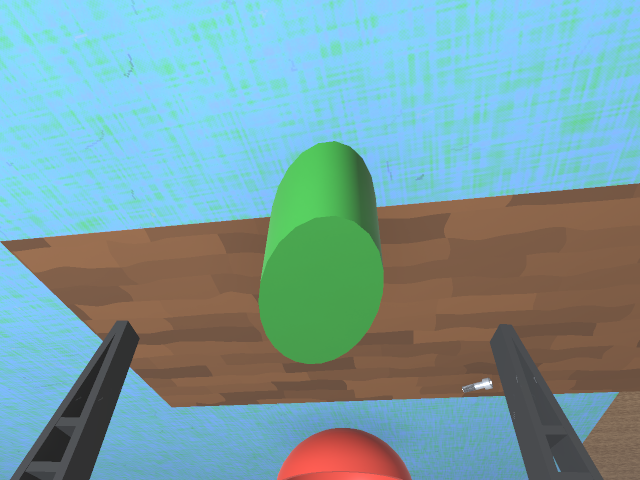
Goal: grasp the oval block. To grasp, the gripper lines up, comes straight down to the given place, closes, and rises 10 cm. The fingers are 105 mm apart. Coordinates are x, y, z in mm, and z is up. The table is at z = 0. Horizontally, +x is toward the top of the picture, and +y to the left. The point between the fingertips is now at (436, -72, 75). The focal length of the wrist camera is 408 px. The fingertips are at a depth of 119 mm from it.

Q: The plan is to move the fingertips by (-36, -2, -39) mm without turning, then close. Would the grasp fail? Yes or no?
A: No

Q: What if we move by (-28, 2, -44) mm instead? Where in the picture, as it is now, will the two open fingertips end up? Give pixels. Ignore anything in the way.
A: (186, 272) and (439, 274)

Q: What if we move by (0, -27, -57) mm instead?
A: (253, 201) and (525, 202)
